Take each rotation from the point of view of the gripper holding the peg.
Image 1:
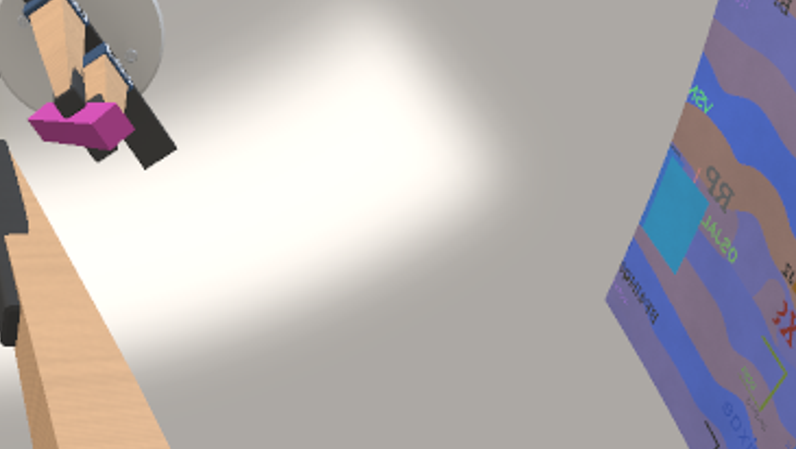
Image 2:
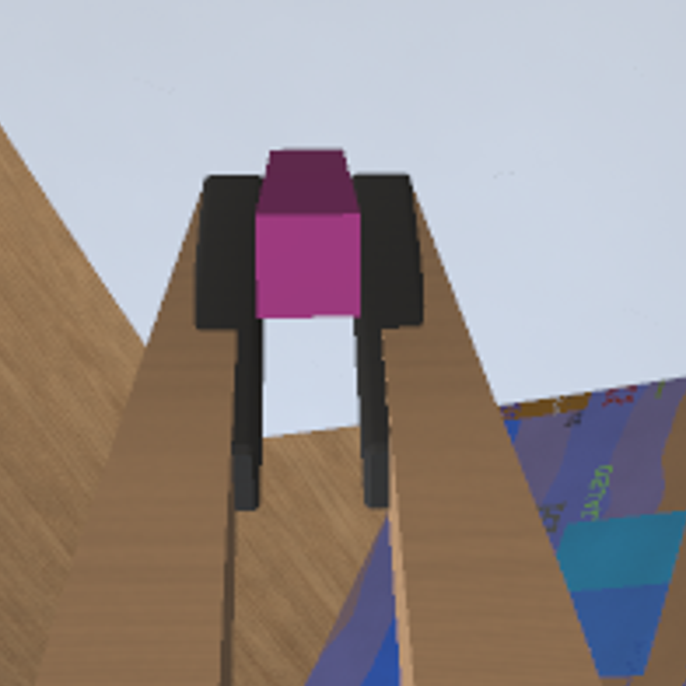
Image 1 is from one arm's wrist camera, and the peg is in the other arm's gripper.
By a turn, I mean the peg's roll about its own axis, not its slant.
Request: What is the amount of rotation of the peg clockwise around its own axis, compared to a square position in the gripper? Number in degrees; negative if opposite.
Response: 0.0
